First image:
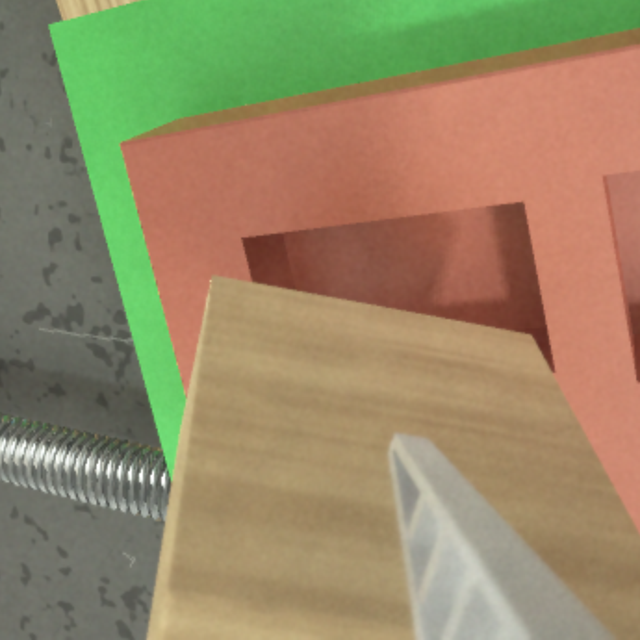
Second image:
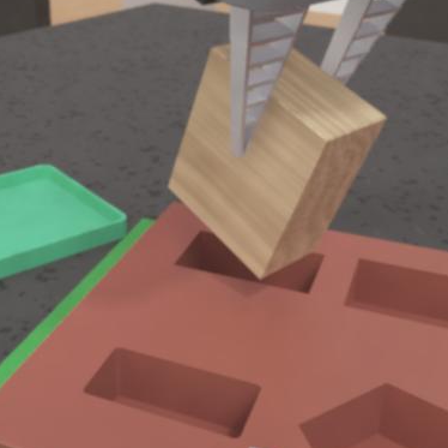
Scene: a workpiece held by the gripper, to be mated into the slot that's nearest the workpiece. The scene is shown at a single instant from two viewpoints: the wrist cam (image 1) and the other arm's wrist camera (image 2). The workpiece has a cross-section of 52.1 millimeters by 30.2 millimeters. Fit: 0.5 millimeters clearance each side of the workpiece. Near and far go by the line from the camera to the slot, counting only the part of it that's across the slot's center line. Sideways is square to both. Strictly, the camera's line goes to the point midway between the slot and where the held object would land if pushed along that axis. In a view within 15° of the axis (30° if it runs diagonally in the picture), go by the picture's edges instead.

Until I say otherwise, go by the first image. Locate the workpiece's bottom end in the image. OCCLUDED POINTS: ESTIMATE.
(350, 383)
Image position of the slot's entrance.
(390, 301)
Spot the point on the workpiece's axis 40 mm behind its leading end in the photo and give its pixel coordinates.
(379, 572)
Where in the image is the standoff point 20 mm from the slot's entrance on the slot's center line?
(363, 347)
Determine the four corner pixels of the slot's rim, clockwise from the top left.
(241, 237), (523, 201), (555, 372), (277, 386)
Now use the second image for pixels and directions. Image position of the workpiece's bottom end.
(240, 218)
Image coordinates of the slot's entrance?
(250, 259)
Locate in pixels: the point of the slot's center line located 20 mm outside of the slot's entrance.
(253, 214)
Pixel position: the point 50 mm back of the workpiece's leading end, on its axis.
(284, 112)
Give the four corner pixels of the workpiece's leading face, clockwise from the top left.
(169, 188), (223, 167), (313, 250), (259, 278)
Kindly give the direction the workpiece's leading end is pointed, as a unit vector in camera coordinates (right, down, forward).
[-0.21, 0.73, 0.65]
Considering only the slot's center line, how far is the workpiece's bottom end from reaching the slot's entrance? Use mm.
20 mm
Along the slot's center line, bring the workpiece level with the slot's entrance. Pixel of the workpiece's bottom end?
(237, 265)
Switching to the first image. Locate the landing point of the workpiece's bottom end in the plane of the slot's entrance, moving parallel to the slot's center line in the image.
(379, 333)
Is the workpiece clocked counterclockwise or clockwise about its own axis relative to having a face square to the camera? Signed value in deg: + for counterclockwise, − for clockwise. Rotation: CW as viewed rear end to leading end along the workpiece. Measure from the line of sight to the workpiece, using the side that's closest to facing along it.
-21
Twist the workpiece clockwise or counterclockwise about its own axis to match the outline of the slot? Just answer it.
Counterclockwise
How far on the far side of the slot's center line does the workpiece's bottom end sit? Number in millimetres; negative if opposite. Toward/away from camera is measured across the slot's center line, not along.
7
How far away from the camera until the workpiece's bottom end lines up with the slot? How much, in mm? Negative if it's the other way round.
-7
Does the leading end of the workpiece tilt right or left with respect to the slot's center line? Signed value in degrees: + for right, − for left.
-21
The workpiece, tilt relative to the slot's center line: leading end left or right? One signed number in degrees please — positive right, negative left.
-21
